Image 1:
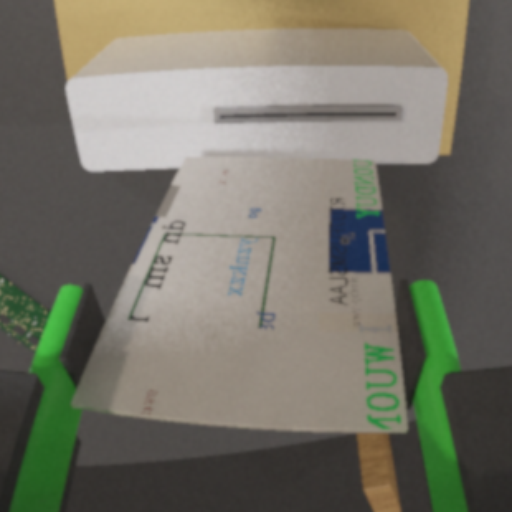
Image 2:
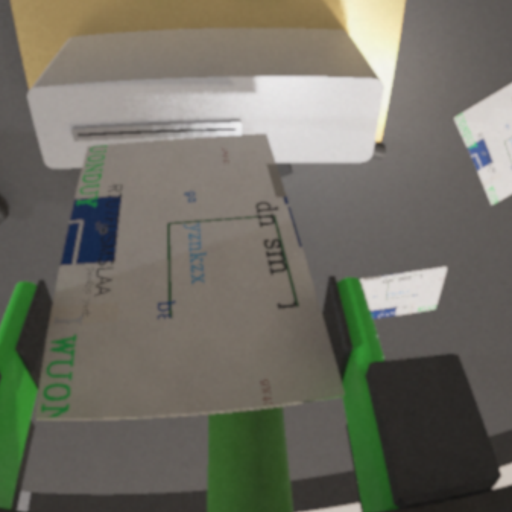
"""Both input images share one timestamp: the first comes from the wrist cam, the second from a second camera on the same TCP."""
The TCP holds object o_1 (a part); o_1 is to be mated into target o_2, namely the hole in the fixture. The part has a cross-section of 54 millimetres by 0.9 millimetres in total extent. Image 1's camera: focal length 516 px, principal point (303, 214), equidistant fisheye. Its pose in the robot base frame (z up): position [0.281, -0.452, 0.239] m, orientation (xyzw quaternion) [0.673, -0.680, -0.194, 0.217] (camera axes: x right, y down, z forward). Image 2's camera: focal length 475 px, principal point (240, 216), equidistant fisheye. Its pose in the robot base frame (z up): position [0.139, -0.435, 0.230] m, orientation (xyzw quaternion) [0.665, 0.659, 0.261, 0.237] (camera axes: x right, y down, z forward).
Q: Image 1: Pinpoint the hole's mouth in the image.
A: (308, 114)
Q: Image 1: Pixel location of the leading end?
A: (279, 158)
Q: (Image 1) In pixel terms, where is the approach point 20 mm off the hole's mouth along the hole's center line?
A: (311, 143)
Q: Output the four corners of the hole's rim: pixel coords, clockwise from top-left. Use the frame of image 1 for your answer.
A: (223, 114), (393, 112), (393, 116), (223, 118)
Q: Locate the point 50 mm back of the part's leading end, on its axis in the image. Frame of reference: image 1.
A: (257, 274)
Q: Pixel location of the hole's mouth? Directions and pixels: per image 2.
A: (154, 131)
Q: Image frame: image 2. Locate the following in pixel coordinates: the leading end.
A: (176, 139)
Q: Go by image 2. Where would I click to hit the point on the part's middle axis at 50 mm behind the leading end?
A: (180, 261)
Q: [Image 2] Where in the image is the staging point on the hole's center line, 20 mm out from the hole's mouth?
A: (147, 165)
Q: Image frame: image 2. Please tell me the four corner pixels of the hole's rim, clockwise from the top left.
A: (80, 133), (232, 127), (232, 131), (80, 136)
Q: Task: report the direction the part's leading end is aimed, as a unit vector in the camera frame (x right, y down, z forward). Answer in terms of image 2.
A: [-0.12, -0.65, 0.75]
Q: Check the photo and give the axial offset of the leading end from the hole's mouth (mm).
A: 16.2 mm
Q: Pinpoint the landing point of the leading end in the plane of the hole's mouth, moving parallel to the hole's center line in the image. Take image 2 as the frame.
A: (180, 113)
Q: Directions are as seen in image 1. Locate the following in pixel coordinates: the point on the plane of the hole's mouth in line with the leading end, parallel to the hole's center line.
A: (279, 134)
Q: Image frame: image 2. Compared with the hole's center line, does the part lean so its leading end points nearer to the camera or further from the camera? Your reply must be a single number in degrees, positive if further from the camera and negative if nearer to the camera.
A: 1.4
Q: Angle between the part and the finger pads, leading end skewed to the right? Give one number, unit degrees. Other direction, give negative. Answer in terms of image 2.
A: -4.8
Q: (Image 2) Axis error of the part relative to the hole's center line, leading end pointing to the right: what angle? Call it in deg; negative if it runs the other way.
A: -4.6
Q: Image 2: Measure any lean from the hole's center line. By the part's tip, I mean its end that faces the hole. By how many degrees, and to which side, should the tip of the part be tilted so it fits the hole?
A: 4.6° to the right
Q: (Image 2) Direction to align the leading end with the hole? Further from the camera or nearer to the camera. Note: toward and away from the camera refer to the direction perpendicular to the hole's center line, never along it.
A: Further
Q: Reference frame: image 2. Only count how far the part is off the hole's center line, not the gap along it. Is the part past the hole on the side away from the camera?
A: No
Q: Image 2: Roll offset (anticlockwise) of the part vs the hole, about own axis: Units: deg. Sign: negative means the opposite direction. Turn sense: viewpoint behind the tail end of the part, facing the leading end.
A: 0.0
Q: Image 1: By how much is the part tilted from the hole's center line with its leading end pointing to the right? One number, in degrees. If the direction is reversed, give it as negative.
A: 4.8
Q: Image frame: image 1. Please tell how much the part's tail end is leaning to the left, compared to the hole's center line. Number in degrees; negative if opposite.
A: 4.8
